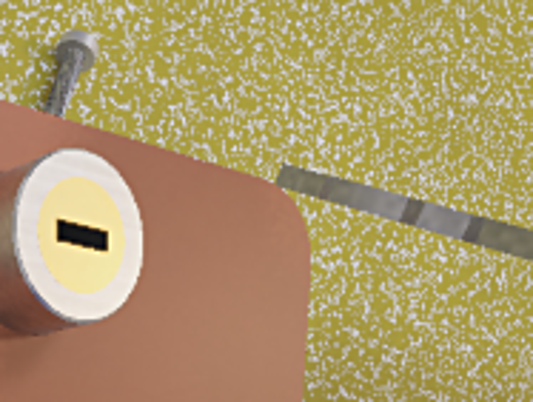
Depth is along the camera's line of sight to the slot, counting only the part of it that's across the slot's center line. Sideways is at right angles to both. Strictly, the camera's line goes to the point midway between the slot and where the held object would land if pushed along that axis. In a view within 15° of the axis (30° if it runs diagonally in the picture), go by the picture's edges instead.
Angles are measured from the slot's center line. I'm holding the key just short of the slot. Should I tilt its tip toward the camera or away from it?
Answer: Toward the camera.
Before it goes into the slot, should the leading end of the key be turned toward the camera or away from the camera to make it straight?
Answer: toward
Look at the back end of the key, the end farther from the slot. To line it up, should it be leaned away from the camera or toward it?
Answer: Away
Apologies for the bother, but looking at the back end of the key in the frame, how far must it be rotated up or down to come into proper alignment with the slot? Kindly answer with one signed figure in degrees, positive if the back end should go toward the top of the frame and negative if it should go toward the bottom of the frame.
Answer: +22.7°
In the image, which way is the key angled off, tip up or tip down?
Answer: Tip up
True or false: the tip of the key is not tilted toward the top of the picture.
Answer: False
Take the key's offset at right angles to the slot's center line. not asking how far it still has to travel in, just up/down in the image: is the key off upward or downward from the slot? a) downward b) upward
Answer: a
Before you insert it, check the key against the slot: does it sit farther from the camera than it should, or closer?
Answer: Closer
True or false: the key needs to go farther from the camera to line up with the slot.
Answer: True
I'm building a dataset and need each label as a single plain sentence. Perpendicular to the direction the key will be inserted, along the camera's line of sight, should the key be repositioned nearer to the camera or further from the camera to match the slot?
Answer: It should be repositioned further from the camera.
